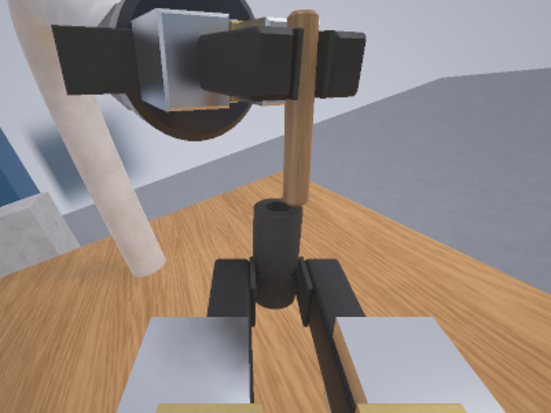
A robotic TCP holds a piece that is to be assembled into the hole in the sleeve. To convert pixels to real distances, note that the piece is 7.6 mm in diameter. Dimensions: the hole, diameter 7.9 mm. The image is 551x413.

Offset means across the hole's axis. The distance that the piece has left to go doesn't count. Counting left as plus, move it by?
5.1 mm

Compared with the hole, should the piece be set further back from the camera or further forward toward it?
Further back

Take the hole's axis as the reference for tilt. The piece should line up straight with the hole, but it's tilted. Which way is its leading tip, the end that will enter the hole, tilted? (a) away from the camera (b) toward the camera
b

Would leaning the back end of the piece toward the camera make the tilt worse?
No

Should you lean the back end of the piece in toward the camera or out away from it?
toward

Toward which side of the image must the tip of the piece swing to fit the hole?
Left
